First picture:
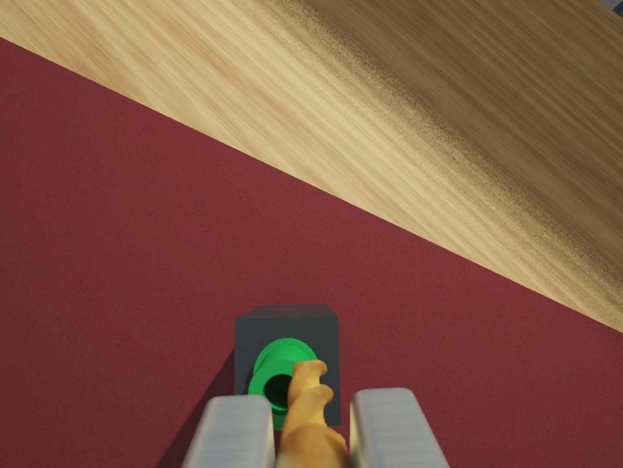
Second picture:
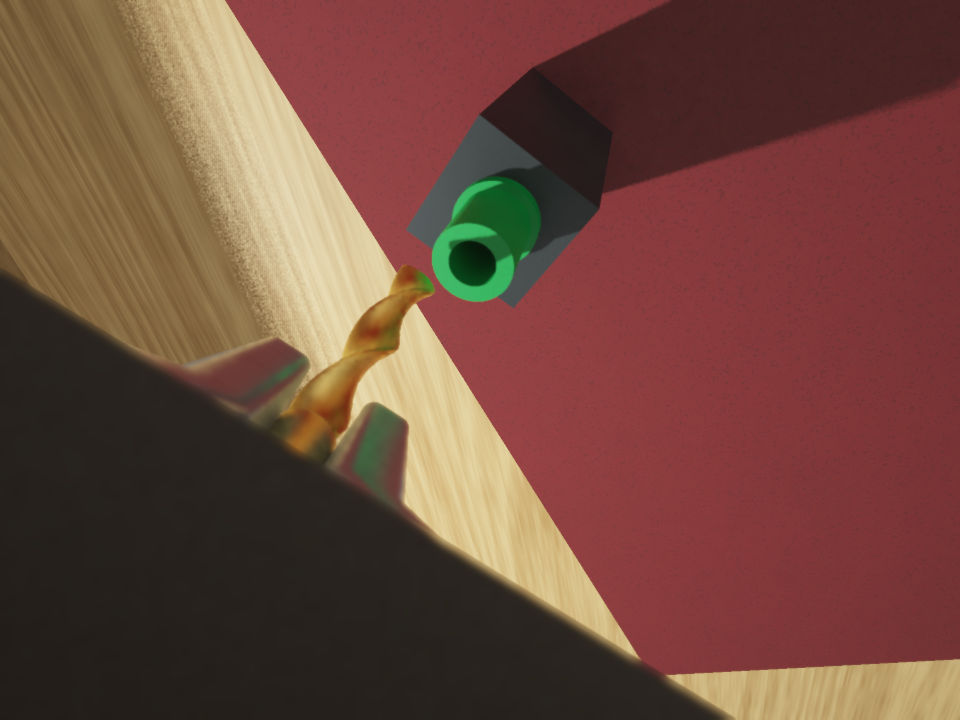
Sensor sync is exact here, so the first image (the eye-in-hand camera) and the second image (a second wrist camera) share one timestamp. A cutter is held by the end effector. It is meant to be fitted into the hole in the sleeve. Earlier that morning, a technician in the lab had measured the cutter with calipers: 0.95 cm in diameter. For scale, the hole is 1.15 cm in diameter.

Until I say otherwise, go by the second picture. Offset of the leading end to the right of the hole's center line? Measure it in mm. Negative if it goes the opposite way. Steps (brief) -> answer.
Leading end at [418, 279], hole at [472, 264]
Gap along the axis ≈ 6.2 mm
Pushed straight in, it lands at [426, 268]
Its miss has a component of 46.3 px to the left
Scale that way ≈ 4.16 px/mm
Offset = 46.3 / 4.16 = 11.1 mm
=> -11.1
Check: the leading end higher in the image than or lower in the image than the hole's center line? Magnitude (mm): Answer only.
lower, 2.2 mm
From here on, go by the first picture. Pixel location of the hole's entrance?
[281, 394]
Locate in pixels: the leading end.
[309, 369]
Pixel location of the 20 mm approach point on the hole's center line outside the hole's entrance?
[276, 419]
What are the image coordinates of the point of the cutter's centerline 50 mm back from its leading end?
[312, 449]
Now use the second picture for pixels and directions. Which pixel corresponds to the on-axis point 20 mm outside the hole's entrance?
[448, 304]
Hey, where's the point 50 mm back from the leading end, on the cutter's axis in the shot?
[318, 418]
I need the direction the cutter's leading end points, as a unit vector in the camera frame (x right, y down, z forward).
[0.22, -0.54, 0.81]
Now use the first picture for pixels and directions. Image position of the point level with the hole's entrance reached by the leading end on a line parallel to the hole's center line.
[309, 364]
